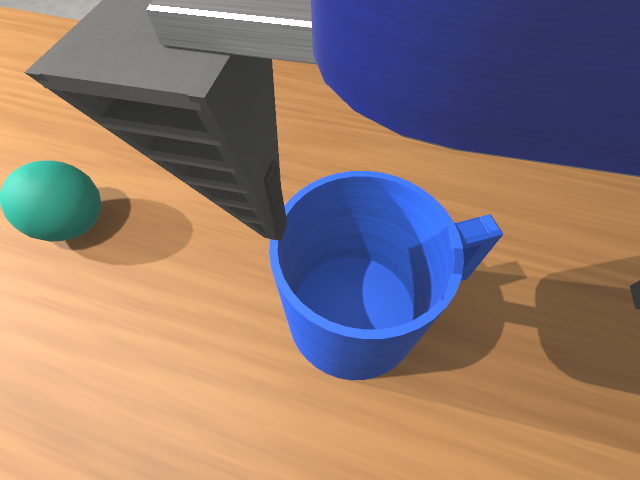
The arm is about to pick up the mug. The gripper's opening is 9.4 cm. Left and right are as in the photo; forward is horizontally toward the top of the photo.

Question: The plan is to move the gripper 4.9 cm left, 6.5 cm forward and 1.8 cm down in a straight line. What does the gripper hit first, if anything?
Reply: Nothing
